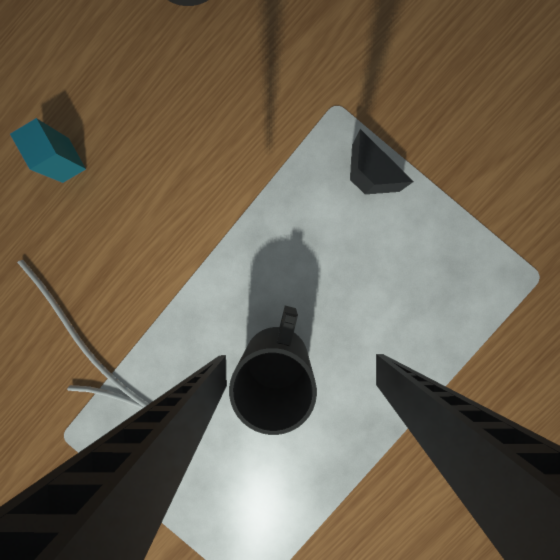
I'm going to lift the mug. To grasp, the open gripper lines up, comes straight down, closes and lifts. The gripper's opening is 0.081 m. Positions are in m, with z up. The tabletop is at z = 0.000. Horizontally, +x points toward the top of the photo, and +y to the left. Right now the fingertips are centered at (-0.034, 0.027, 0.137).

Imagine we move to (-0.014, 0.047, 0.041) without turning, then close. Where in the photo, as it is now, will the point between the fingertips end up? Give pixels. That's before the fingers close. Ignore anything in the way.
(273, 307)

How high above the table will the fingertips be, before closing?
0.041 m

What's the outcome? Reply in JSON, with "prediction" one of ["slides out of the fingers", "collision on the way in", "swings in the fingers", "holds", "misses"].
{"prediction": "holds"}
